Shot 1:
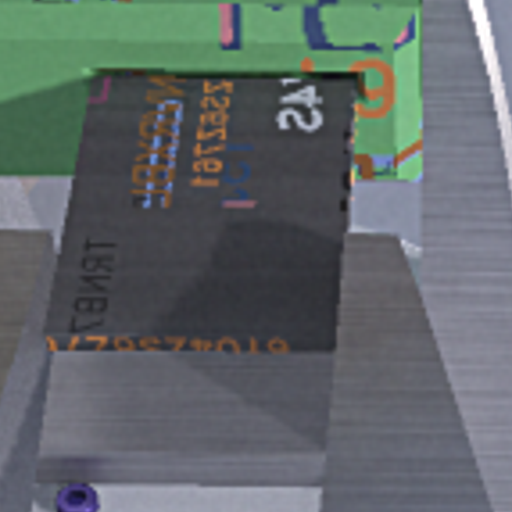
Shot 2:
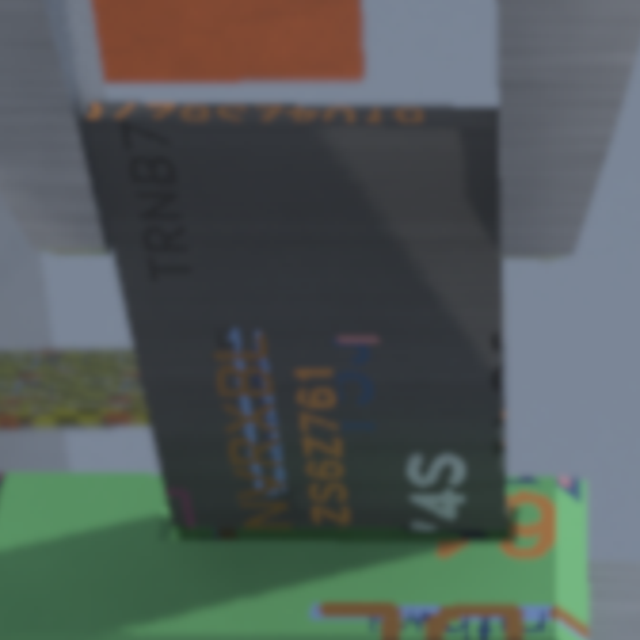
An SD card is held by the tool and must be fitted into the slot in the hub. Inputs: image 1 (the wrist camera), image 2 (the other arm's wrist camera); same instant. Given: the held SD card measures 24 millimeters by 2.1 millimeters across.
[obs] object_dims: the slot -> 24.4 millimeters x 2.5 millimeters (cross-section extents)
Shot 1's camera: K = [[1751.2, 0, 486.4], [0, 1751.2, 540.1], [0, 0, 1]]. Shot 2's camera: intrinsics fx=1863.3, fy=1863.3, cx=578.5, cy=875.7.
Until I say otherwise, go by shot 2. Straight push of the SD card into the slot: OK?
Yes. It's lined up and straight, so slide it straight in.
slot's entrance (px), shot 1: (225, 86)
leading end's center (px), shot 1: (225, 86)
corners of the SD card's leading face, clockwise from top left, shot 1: (92, 75), (356, 78), (357, 97), (96, 93)
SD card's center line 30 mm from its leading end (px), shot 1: (196, 326)
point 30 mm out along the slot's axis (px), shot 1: (196, 326)
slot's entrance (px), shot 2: (340, 523)
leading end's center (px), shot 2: (340, 519)
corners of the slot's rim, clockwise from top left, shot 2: (172, 509), (510, 512), (509, 536), (167, 533)
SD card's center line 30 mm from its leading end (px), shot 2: (297, 143)
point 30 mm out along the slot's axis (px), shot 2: (296, 147)
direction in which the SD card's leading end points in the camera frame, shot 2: [-0.02, 0.59, 0.81]
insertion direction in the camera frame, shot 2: [-0.02, 0.59, 0.81]
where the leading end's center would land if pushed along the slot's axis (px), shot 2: (341, 521)
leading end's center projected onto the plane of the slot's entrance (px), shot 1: (226, 85)
